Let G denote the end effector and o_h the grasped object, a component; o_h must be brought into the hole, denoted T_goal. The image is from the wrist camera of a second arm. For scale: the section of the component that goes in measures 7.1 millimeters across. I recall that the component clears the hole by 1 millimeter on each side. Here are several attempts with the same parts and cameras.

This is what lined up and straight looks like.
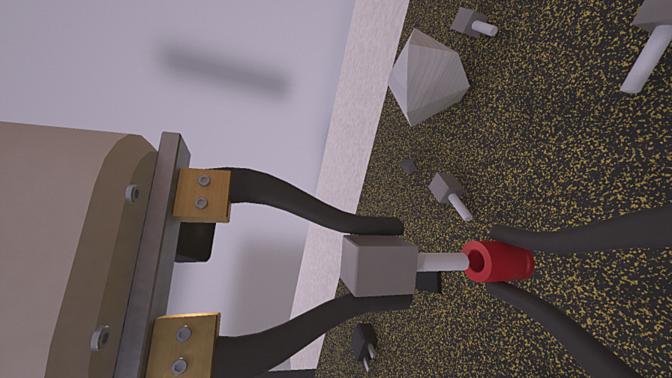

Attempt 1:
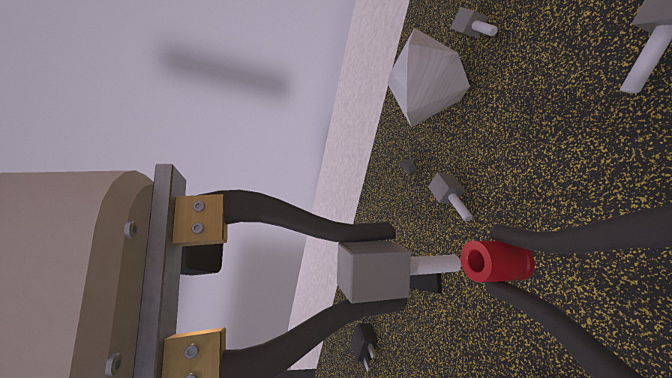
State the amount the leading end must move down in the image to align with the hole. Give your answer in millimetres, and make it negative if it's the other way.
-0.6

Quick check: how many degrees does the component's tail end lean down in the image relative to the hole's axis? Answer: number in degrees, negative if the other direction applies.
2

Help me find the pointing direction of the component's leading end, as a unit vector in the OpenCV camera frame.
[0.96, 0.02, 0.28]

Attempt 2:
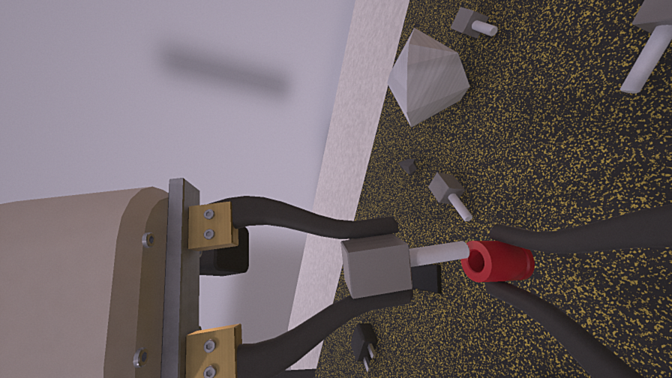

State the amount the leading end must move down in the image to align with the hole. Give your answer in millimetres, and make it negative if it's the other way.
4.9

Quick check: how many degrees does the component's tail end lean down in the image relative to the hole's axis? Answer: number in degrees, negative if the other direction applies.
8

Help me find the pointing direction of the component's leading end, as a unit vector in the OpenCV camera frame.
[0.99, -0.12, 0.12]

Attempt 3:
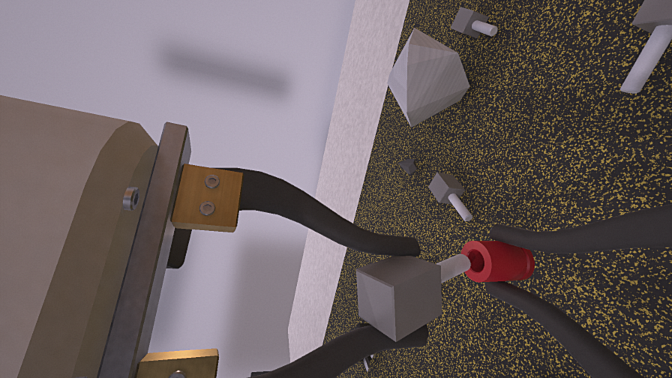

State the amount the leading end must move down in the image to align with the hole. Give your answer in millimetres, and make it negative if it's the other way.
-0.2

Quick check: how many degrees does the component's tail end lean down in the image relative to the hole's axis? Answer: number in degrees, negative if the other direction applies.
14

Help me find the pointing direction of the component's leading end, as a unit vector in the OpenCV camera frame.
[0.82, -0.11, 0.56]

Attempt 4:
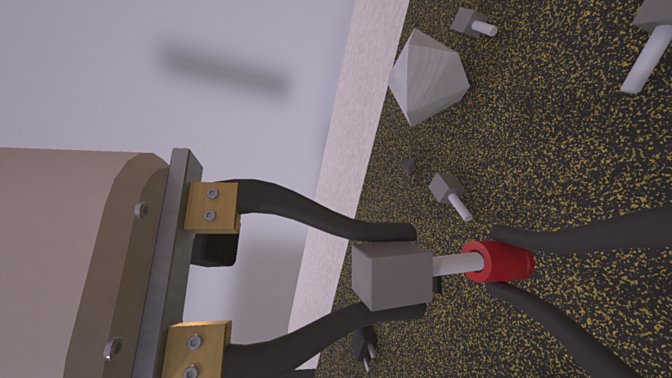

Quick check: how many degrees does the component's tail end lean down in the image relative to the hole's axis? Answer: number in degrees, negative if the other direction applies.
4

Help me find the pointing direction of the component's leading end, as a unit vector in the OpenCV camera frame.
[0.96, -0.02, 0.29]

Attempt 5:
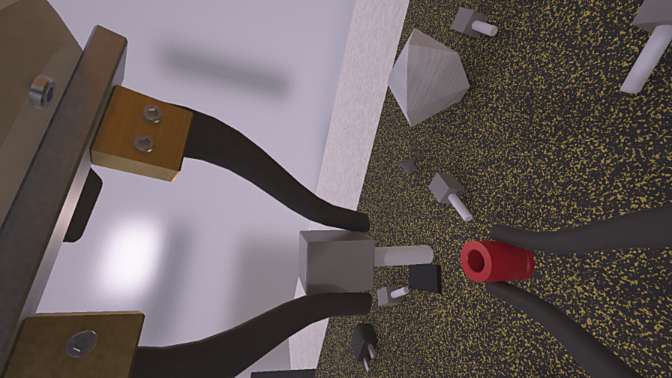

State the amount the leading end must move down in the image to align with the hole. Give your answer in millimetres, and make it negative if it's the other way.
3.0

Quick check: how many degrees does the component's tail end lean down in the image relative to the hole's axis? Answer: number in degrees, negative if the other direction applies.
2

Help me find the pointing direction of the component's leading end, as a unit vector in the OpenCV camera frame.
[0.96, 0.03, 0.28]

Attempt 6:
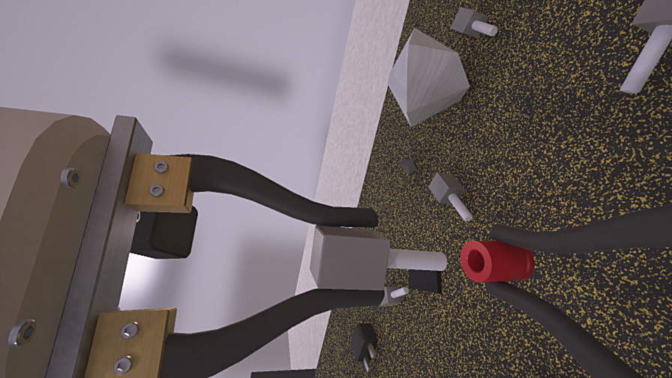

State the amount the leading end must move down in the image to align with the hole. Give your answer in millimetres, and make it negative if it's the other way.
0.1

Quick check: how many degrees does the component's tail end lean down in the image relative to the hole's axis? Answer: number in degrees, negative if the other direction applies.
-4

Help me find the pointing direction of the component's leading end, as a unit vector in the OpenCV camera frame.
[0.96, 0.12, 0.25]

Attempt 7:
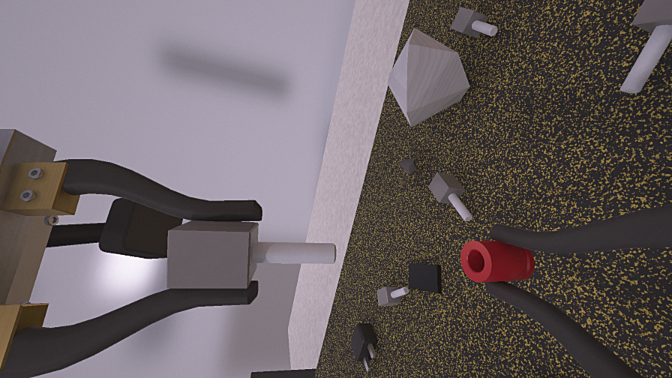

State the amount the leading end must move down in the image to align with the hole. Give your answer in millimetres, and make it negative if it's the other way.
3.5

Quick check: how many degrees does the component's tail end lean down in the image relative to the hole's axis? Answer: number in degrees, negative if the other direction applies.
-1

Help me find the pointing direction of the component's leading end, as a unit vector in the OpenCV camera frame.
[0.99, 0.05, 0.14]
